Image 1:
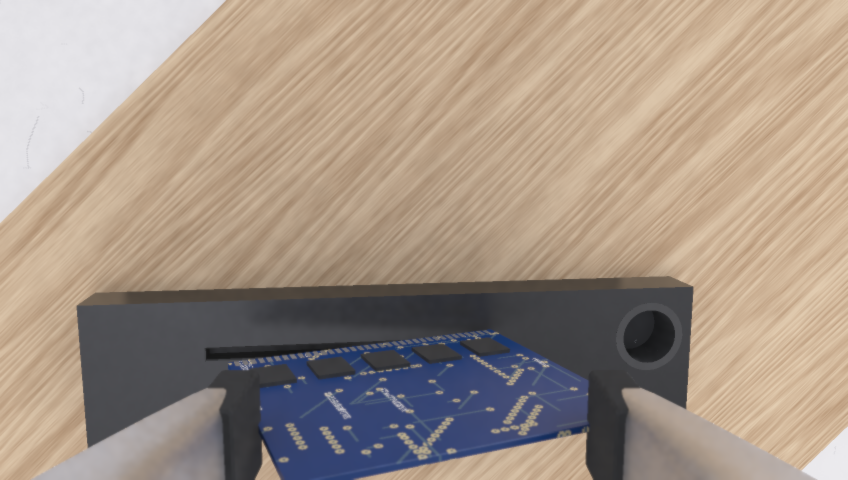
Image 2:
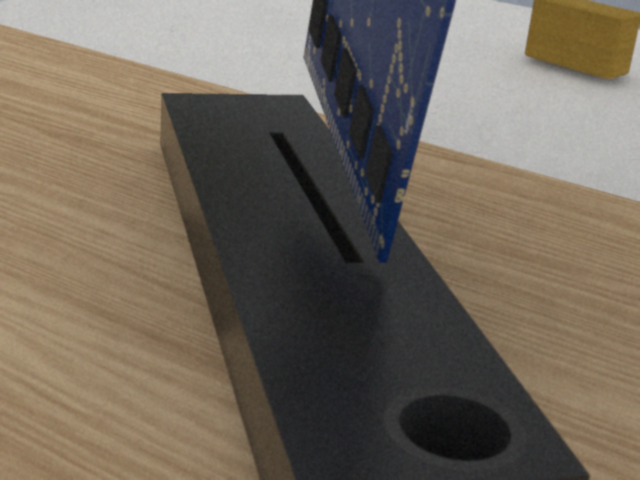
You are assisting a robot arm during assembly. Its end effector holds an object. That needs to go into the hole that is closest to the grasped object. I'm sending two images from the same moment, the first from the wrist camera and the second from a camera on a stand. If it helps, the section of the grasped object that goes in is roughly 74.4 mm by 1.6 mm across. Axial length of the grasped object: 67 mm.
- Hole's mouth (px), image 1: (342, 349)
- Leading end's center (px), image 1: (369, 347)
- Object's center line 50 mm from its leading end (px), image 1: (448, 414)
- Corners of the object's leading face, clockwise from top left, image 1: (234, 361), (485, 329), (485, 335), (234, 367)
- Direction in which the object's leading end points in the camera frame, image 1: [-0.40, -0.14, 0.91]
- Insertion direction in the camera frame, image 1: [-0.13, -0.15, 0.98]
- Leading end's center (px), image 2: (339, 148)
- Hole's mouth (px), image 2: (309, 187)
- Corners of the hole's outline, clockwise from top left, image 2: (269, 132), (282, 132), (362, 261), (346, 262)
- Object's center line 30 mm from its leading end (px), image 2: (365, 25)
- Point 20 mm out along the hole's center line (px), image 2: (317, 103)
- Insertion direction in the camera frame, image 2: [-0.09, 0.91, 0.42]
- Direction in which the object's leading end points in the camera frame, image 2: [-0.15, 0.76, 0.64]
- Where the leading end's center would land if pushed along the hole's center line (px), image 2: (334, 199)
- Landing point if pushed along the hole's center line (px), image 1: (366, 334)

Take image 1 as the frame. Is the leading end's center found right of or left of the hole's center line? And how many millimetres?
Right, 7.4 mm

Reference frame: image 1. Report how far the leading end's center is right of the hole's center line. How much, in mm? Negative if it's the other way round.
7.4

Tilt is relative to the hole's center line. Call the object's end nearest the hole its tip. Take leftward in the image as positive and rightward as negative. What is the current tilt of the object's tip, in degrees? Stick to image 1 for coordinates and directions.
16°

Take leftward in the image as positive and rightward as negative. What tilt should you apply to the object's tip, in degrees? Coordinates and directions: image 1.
-16°

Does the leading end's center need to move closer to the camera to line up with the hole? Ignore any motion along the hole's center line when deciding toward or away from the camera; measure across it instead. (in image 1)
No

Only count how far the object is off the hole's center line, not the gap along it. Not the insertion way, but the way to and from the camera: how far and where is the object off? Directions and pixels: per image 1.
3.3 mm too close to the camera

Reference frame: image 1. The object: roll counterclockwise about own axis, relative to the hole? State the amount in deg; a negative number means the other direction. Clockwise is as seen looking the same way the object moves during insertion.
0

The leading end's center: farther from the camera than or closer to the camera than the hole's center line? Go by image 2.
Closer

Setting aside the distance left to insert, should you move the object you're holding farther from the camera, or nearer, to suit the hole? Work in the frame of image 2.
Farther
